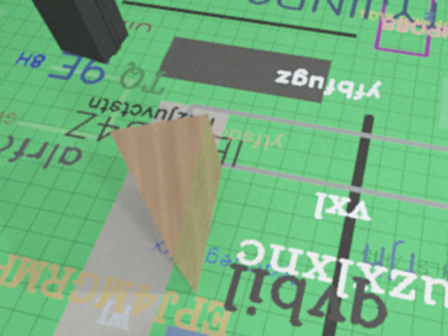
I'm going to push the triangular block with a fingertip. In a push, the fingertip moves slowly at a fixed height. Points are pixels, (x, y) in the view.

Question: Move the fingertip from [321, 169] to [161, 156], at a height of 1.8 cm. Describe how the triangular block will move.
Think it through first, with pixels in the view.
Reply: In the view, it goes mostly left.
The center of mass is at [175, 189]. Projected to the push's height, it's at [177, 193].
The push's line passes above the center of mass.
Pushing left, above the center of mass, turns it counterclockwise.
Answer: It slides, and turns counterclockwise by about 55° (seen from above).
